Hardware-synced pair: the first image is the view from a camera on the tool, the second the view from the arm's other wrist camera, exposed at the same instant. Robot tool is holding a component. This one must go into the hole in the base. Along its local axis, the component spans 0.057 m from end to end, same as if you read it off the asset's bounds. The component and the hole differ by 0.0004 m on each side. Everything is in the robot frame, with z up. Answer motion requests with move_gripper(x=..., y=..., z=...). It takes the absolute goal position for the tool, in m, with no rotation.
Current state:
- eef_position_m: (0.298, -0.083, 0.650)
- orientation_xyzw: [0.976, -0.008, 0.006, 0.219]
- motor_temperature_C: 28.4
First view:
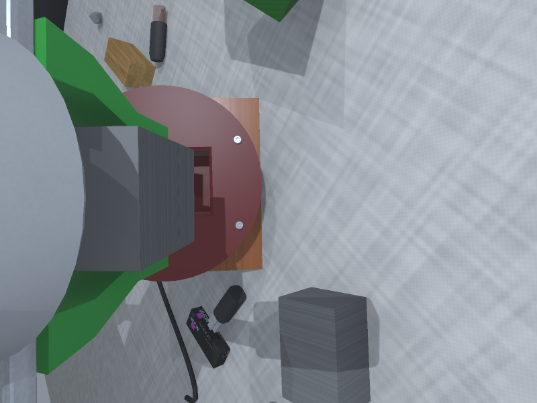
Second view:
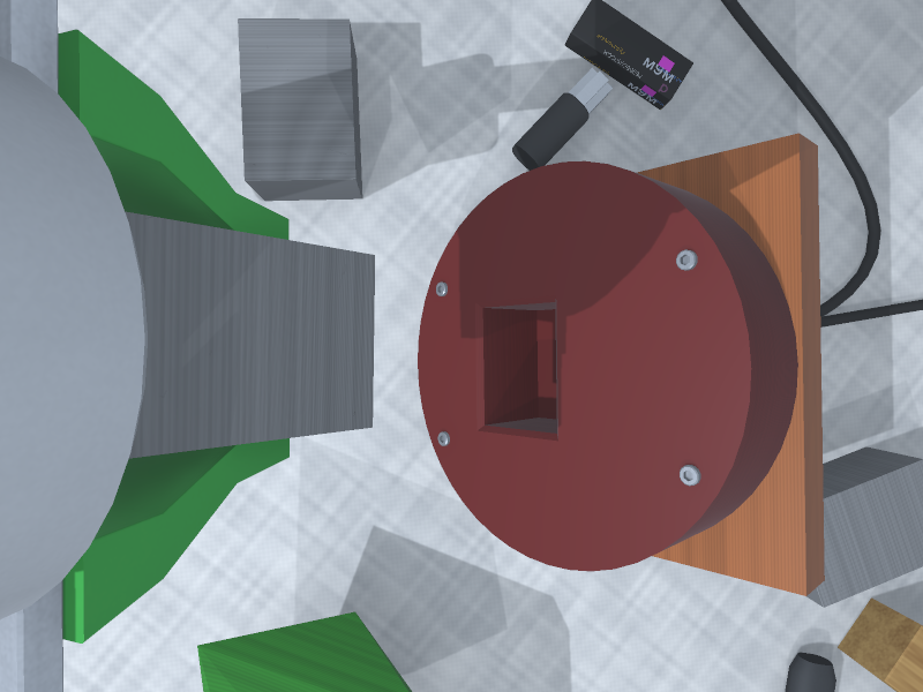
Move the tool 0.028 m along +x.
move_gripper(x=0.326, y=-0.083, z=0.650)
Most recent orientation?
[0.976, -0.008, 0.006, 0.219]
